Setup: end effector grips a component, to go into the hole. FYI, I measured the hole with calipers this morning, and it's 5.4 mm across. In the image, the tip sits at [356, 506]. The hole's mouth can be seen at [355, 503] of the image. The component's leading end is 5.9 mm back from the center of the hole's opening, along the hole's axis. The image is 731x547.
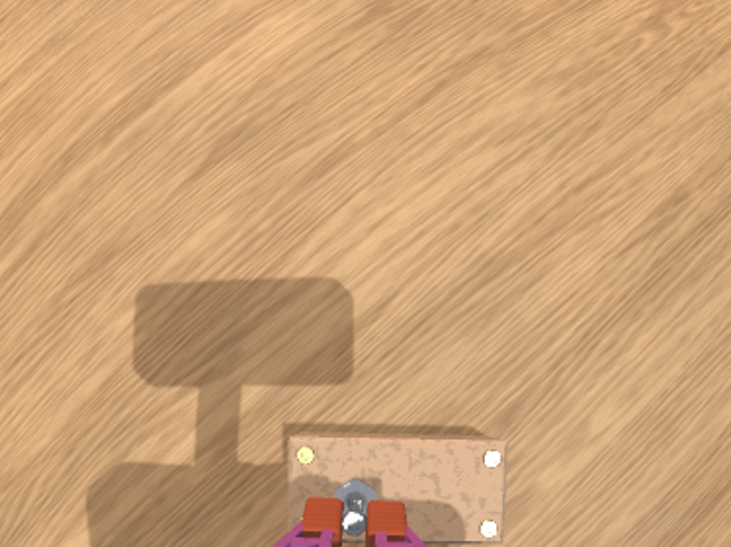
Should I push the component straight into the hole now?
Yes. It's lined up and straight, so guide it straight in.

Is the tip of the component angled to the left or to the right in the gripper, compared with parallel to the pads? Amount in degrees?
Right, 0.9°

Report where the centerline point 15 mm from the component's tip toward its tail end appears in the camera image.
[355, 516]

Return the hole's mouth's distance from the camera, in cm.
17.2 cm

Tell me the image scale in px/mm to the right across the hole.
3.3

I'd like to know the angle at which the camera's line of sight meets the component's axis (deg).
10.0°

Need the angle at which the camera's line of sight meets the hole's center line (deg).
9.6°

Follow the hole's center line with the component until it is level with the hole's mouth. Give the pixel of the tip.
[356, 503]
